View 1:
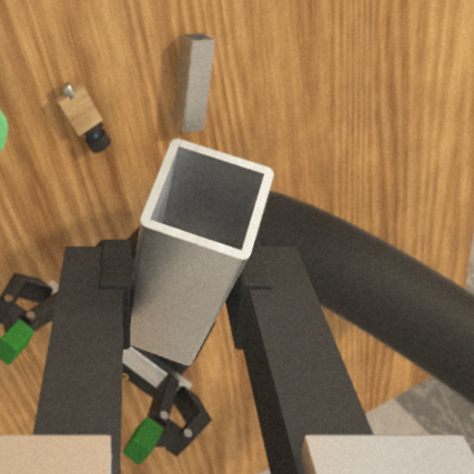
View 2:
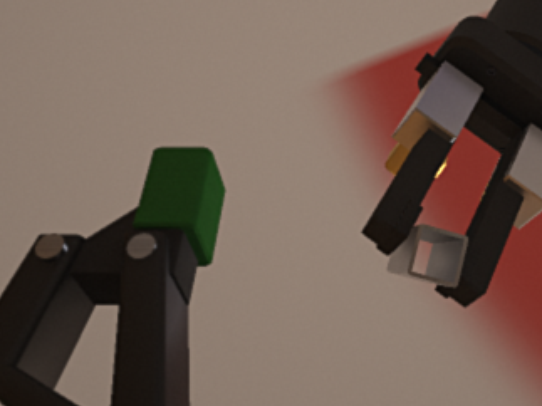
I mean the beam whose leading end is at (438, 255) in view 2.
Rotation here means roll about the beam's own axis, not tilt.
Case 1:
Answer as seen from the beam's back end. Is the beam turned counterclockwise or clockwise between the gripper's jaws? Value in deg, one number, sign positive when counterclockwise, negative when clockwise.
-19.5
